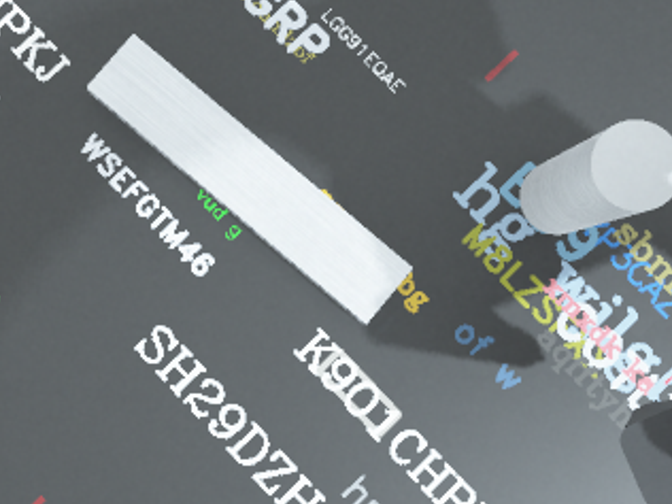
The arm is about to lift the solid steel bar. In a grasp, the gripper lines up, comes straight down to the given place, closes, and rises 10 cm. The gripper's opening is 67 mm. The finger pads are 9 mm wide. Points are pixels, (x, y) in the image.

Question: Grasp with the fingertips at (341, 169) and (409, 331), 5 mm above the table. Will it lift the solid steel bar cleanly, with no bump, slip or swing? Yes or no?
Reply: No
